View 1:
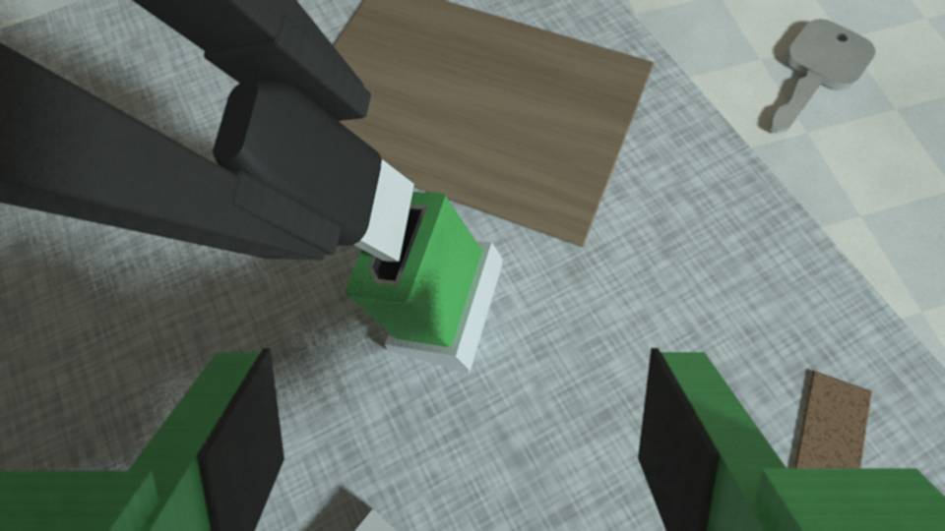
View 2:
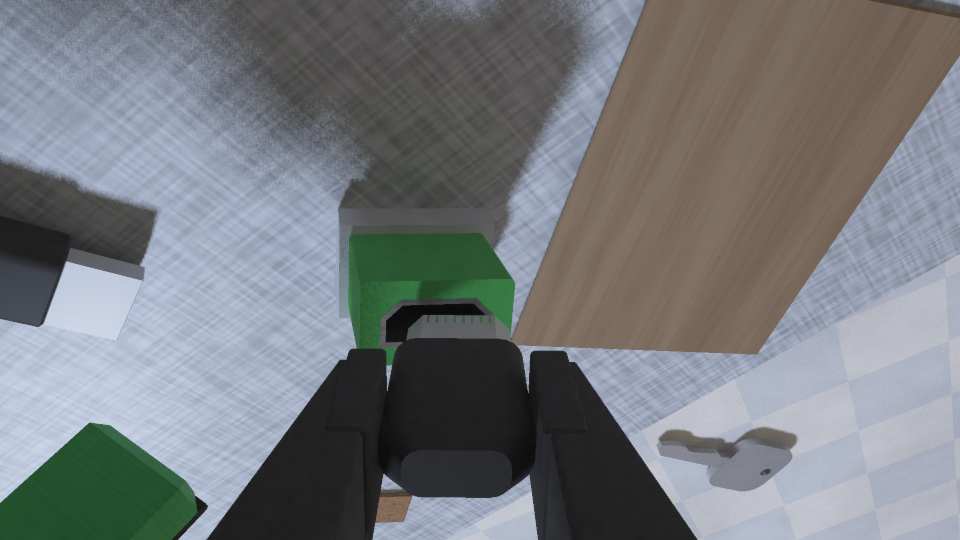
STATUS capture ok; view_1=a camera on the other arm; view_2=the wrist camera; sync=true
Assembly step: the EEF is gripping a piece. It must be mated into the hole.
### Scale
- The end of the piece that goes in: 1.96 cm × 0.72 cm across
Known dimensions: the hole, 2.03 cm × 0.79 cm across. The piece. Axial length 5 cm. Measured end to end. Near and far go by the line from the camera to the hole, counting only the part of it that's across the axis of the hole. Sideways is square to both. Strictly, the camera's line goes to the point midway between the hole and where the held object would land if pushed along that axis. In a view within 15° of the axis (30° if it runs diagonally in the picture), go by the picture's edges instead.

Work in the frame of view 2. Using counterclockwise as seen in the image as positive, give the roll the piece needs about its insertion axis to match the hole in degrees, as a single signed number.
-2
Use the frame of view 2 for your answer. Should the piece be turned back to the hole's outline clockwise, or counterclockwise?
clockwise
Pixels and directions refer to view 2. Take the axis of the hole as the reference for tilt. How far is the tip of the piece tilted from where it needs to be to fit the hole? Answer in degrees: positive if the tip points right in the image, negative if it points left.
+10°
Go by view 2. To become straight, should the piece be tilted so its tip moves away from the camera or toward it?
It should be tilted so its tip moves toward the camera.
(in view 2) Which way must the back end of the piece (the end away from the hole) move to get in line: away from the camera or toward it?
Away from the camera
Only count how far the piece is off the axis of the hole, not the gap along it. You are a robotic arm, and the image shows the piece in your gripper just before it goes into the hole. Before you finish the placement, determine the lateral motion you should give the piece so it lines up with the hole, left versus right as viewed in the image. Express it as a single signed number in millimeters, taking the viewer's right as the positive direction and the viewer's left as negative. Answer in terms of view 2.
-3.1 mm
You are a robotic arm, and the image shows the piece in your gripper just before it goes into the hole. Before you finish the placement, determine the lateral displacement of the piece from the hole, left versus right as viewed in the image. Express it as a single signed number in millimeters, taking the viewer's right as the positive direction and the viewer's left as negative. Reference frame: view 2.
+3.1 mm
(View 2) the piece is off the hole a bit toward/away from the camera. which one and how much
away, 1.8 mm
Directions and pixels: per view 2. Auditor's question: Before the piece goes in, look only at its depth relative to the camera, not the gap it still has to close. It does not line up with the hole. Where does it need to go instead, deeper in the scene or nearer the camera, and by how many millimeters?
Nearer the camera, 1.8 mm
